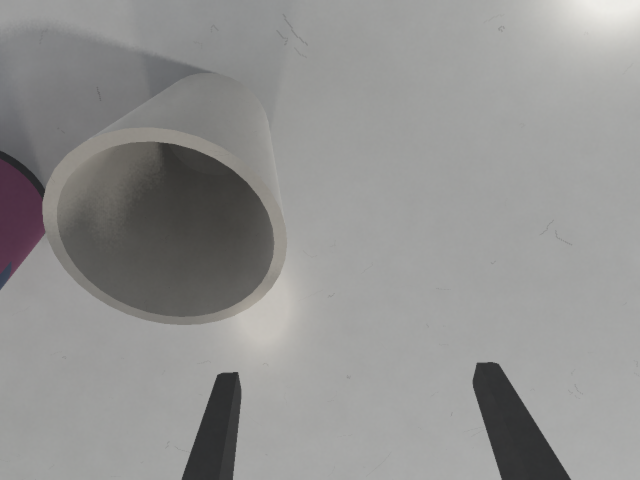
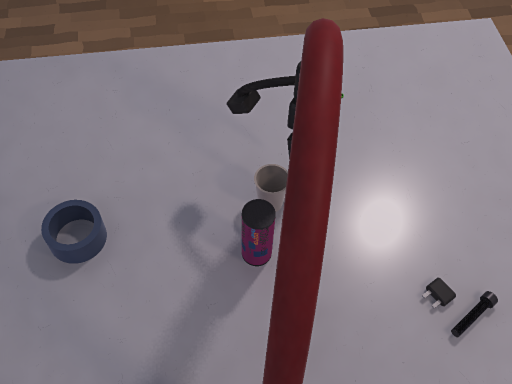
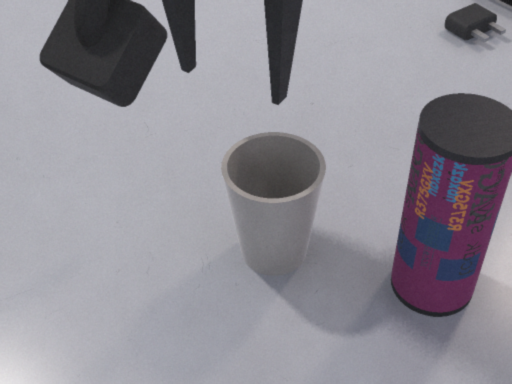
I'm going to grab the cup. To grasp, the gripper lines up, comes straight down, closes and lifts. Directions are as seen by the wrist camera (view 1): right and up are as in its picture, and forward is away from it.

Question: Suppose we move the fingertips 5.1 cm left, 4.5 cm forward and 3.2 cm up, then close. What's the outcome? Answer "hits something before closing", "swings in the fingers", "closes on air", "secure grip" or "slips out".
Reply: slips out

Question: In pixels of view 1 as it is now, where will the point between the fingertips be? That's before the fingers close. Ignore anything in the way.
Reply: (209, 253)

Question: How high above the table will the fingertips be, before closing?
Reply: 4.4 cm

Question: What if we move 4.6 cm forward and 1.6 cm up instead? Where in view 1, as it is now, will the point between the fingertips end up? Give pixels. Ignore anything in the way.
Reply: (347, 297)

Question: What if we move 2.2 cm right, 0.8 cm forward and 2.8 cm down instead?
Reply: (430, 464)

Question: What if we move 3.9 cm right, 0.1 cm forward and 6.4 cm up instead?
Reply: (500, 140)

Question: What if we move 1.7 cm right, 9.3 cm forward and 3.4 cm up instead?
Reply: (378, 245)
